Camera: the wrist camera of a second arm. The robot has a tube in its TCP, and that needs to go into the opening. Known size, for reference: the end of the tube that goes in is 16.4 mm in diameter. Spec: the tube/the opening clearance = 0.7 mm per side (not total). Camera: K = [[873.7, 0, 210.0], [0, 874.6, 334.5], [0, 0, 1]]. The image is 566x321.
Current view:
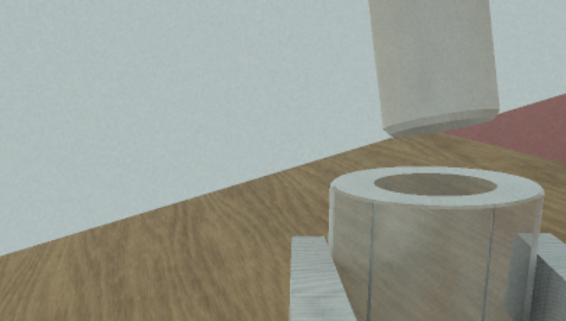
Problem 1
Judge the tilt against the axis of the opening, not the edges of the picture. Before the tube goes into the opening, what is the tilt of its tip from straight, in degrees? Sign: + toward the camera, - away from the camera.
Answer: +12°
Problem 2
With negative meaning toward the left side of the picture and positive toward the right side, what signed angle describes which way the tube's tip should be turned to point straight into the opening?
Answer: -10°
